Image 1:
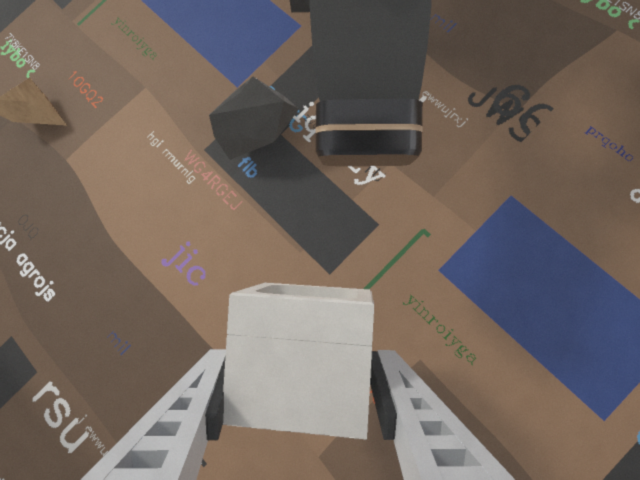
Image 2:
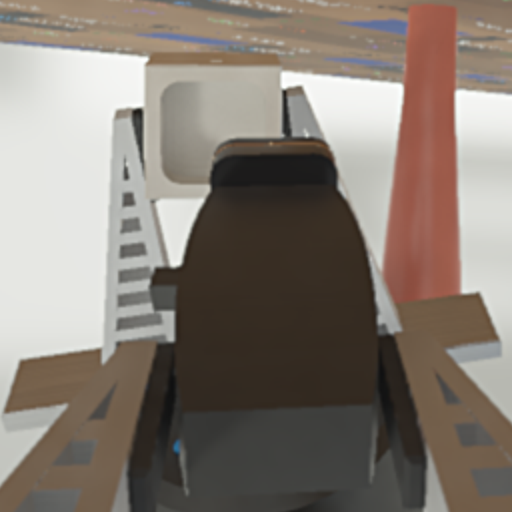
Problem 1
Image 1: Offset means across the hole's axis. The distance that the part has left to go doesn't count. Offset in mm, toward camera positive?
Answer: 5 mm
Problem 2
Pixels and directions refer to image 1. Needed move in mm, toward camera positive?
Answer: -5 mm
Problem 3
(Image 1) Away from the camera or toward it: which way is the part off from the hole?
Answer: toward
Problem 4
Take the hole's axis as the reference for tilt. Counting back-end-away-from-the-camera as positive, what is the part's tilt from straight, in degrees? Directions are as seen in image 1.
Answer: -5 degrees
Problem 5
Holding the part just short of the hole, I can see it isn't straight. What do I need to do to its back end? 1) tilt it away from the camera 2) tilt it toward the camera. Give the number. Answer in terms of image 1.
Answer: 1
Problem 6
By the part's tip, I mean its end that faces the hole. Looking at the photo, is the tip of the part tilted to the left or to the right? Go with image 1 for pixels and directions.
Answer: To the right.
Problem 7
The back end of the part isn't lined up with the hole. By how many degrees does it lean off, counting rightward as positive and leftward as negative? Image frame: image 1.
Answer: -3°
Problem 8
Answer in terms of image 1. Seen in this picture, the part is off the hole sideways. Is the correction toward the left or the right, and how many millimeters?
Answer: Toward the left, 10 mm
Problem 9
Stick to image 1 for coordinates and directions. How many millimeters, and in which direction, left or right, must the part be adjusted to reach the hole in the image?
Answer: 10 mm, left
